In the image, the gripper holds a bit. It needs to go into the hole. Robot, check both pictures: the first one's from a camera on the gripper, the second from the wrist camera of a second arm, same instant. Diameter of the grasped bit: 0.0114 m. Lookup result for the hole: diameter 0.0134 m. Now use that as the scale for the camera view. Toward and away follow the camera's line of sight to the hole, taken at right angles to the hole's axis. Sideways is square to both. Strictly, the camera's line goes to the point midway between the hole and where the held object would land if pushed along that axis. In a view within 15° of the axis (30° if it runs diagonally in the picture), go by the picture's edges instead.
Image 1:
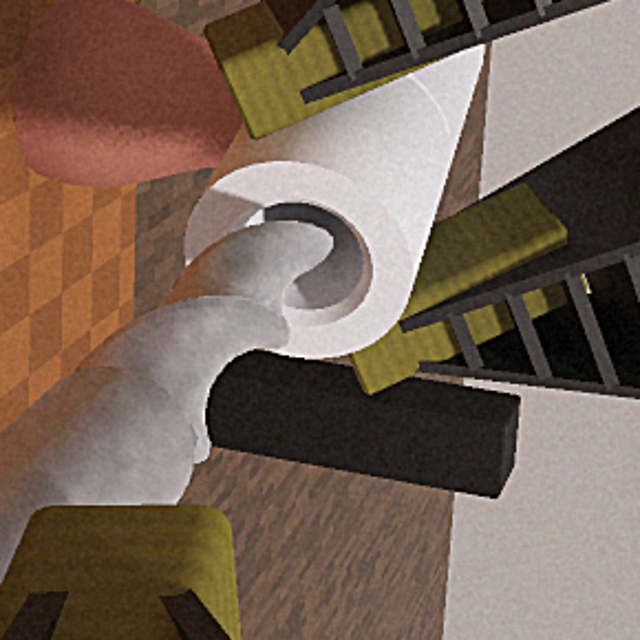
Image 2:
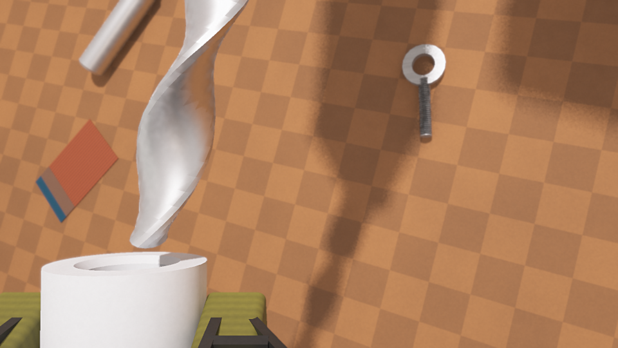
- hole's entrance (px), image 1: [298, 263]
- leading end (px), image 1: [281, 255]
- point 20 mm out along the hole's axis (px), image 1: [247, 378]
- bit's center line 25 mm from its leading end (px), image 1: [221, 323]
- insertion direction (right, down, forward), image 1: [0.11, -0.46, 0.88]
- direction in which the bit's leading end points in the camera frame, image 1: [0.05, -0.15, 0.99]
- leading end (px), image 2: [149, 237]
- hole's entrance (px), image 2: [129, 262]
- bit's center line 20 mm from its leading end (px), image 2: [182, 115]
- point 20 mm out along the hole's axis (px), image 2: [130, 137]
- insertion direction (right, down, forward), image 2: [0.00, 1.00, -0.03]
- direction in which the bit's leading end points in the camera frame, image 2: [-0.29, 0.95, 0.13]
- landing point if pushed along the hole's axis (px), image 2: [149, 262]
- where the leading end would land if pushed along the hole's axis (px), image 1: [290, 234]
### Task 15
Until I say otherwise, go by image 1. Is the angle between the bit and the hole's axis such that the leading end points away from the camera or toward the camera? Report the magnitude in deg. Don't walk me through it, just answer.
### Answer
away, 19 deg
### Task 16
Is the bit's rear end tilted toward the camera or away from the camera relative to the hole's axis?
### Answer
toward
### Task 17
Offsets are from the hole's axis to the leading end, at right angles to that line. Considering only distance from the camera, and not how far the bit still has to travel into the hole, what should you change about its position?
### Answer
Move it farther from the camera
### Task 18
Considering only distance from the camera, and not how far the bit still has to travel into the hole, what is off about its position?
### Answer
It is too close to the camera
